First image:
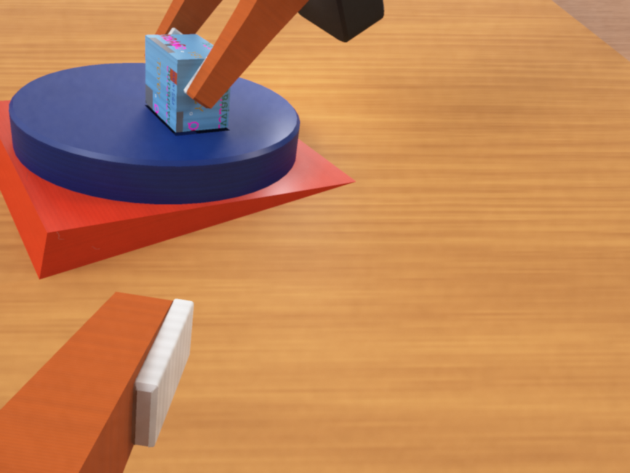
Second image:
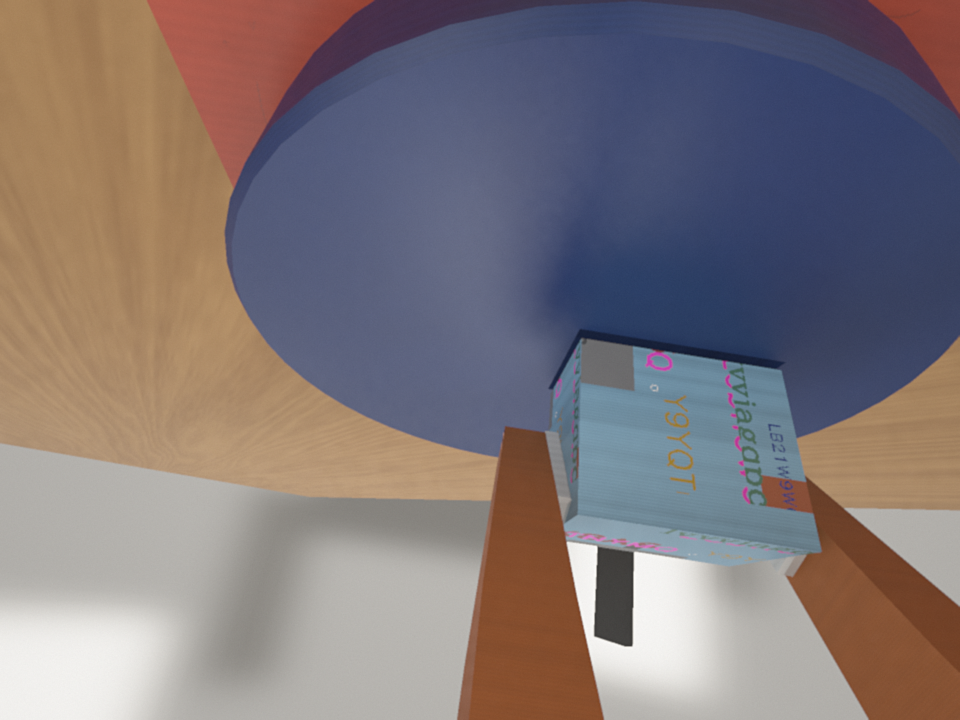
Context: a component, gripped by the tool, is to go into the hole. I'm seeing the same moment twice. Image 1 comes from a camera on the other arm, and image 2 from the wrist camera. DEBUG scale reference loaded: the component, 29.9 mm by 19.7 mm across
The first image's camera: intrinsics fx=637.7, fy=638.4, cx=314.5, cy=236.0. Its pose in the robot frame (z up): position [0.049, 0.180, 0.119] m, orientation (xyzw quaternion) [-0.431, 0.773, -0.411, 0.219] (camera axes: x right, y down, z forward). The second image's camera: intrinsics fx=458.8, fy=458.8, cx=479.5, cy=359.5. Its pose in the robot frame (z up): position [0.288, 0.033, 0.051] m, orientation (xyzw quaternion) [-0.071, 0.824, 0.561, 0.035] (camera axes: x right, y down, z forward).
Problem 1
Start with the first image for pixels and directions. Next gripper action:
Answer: It's lined up and straight, so slide it straight in.
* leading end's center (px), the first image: (185, 114)
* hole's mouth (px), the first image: (186, 117)
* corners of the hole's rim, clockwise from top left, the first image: (144, 105), (195, 101), (230, 130), (175, 136)
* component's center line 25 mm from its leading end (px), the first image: (187, 46)
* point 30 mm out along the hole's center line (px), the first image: (188, 34)
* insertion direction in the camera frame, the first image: [-0.13, 0.86, 0.50]
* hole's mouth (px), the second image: (653, 377)
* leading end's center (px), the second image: (653, 383)
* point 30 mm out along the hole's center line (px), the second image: (666, 574)
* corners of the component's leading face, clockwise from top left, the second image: (581, 338), (781, 370), (710, 419), (550, 394)
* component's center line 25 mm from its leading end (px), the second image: (663, 543)
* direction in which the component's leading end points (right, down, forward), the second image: [0.13, -0.86, 0.49]
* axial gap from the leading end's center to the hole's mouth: 1 mm
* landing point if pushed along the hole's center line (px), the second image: (653, 377)
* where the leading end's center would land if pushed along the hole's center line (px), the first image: (185, 117)
